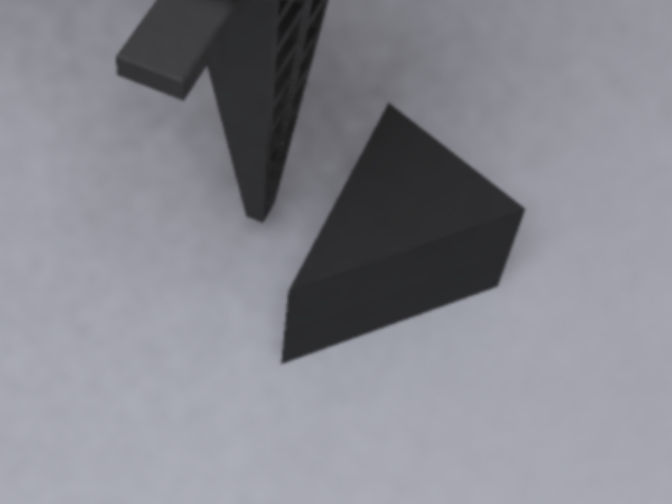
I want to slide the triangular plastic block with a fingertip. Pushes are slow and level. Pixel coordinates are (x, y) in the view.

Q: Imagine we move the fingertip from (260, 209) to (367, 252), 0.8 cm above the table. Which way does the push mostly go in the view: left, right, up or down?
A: right

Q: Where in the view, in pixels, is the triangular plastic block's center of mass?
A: (393, 238)

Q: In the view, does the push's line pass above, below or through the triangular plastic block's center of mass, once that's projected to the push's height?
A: Through it

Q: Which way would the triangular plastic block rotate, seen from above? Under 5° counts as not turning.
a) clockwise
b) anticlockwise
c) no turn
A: c
